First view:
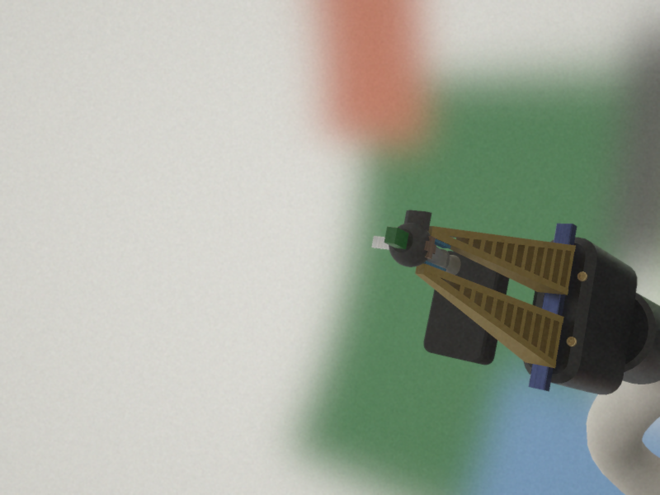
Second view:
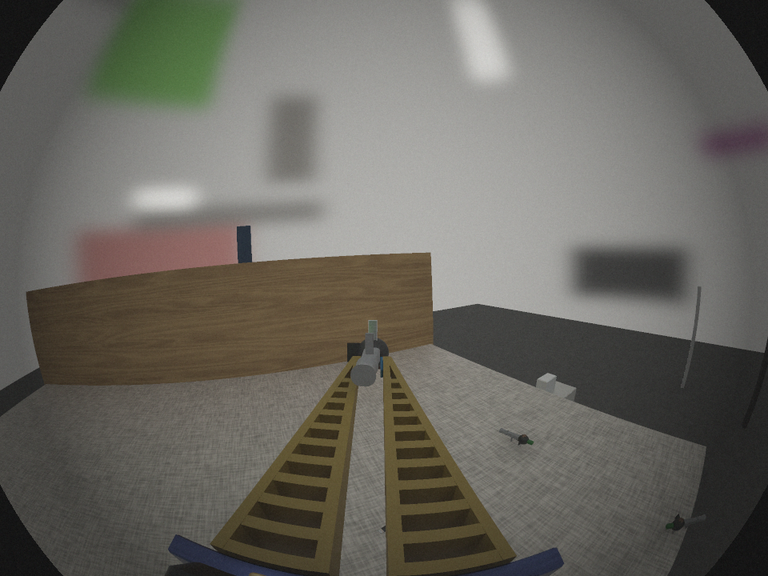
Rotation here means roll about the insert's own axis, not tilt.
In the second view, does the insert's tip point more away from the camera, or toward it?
Away
